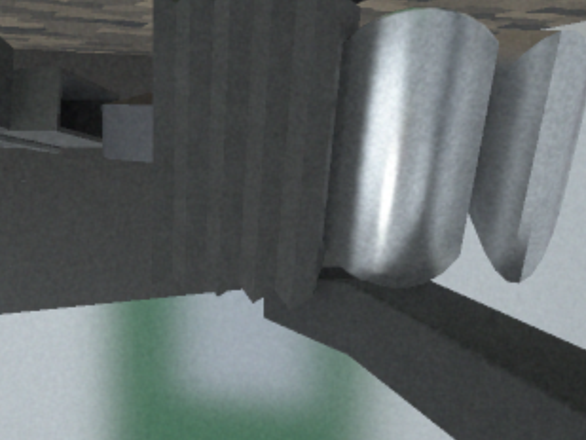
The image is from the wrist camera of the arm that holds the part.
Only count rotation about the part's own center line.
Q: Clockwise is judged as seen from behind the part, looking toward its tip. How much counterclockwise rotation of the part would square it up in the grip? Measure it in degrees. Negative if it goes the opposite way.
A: -16.6
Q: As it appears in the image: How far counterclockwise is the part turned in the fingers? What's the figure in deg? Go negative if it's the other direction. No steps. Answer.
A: 16.6
